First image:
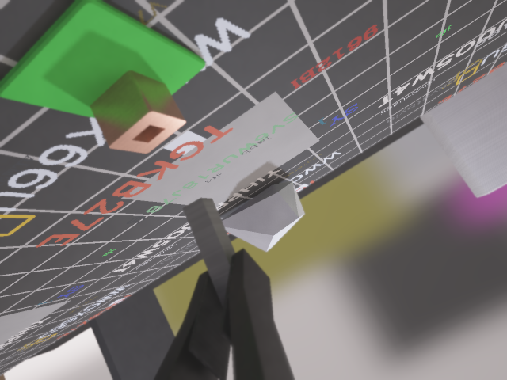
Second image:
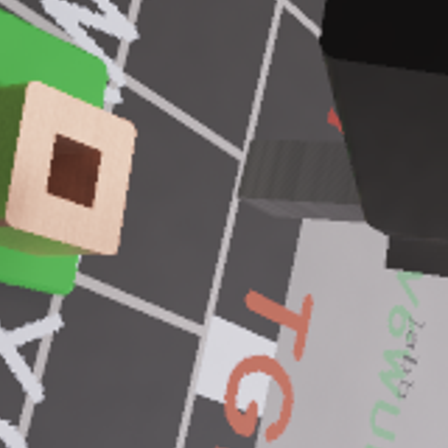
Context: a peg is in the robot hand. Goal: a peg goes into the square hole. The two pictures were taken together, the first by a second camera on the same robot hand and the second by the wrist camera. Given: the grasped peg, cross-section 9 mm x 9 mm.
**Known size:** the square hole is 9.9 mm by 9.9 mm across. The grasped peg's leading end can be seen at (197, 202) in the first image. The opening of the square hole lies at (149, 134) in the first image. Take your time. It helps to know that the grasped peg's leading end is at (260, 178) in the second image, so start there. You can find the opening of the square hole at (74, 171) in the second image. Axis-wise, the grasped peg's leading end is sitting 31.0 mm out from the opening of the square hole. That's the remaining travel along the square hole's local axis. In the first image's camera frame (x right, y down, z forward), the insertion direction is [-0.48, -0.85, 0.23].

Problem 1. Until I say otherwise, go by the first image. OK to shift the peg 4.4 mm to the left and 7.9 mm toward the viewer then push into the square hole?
Not yet. Tilt the peg's rear end 5° to the right, pivoting on its tip. Turn it 4° anticlockwise, as seen from its rear end. Then make that move, and slide it straight in.
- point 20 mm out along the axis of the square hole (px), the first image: (171, 177)
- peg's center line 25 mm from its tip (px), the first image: (222, 262)
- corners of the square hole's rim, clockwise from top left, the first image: (131, 139), (149, 124), (165, 128), (148, 143)
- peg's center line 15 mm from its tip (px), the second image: (339, 182)
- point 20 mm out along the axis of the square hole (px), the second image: (165, 165)
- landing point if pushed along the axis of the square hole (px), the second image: (115, 186)
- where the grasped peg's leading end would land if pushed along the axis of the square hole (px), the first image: (163, 137)

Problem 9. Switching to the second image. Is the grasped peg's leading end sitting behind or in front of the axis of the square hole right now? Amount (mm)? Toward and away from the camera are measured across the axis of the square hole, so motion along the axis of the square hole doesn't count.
behind, 8.6 mm

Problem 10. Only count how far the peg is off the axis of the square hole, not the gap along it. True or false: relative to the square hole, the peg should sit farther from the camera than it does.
False

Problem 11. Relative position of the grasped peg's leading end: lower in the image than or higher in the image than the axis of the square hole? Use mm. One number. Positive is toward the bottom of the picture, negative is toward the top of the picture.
2.9

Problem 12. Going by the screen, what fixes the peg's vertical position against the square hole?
Bring it higher
